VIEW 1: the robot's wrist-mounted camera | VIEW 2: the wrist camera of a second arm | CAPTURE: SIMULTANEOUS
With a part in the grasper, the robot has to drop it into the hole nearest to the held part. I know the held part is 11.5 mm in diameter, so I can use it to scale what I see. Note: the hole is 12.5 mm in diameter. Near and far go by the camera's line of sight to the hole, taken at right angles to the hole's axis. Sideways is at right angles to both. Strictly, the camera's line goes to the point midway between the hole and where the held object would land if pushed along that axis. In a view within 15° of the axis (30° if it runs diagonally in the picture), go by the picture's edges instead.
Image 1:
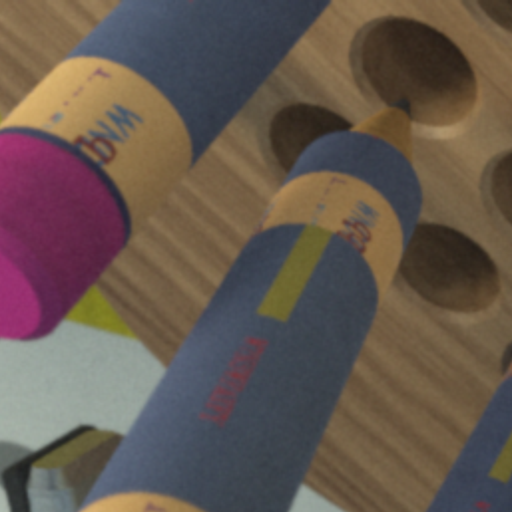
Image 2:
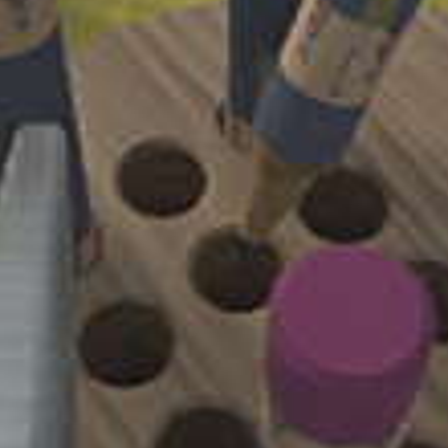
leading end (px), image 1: (404, 103)
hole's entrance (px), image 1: (415, 78)
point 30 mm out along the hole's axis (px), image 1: (279, 261)
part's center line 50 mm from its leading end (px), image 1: (287, 325)
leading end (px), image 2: (238, 263)
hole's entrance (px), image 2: (238, 269)
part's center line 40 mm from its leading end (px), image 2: (351, 22)
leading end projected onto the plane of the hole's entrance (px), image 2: (238, 274)
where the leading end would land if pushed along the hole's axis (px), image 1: (417, 86)
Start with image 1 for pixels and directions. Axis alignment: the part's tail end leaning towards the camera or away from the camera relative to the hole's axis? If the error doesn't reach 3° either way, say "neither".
towards
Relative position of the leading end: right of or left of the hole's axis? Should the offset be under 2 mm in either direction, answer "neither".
neither
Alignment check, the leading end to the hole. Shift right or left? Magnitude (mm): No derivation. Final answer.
left, 1 mm
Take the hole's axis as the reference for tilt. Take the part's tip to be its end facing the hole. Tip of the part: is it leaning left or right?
Left.
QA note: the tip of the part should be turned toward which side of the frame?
Right
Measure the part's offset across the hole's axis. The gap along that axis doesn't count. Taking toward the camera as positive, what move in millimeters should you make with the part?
1 mm
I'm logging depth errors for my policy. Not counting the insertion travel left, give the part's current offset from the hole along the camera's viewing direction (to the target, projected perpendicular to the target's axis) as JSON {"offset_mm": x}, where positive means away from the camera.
{"offset_mm": 1}
